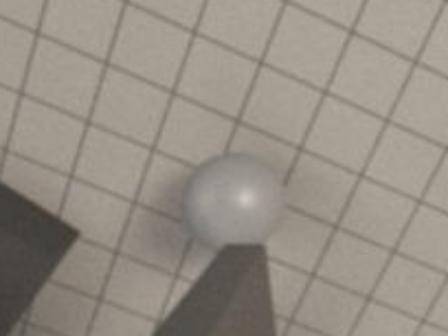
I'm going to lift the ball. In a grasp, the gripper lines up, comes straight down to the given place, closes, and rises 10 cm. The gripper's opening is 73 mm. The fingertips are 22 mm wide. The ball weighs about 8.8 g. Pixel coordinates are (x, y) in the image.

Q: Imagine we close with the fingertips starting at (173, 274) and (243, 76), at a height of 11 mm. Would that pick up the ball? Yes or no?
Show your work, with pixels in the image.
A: Way in: clear.
The fingers overlap it by 19 mm from their tips.
Width at the pads: 29 mm
Once gripped, the pads press on it head-on.
Weight: about 8.8 g
Center of mass: (234, 202), 8 mm horizontally from the middle of where it's gripped
The pads can hold that.
Answer: Yes
